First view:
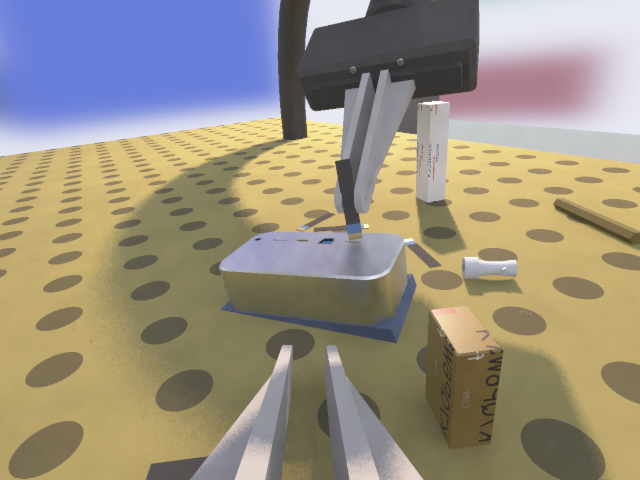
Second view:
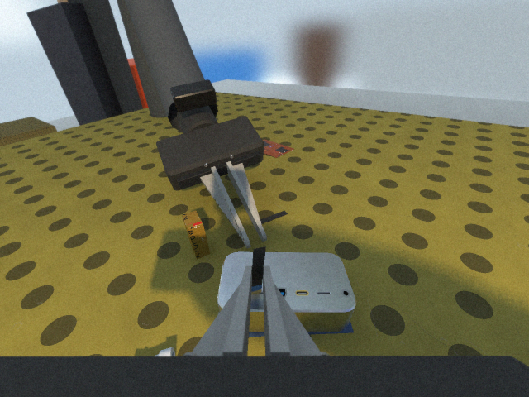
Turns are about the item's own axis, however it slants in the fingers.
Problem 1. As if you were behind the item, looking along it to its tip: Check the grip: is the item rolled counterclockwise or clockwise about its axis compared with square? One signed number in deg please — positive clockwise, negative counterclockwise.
-18
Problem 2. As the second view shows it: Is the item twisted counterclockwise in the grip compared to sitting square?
Yes
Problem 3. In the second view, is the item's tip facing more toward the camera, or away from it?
Away
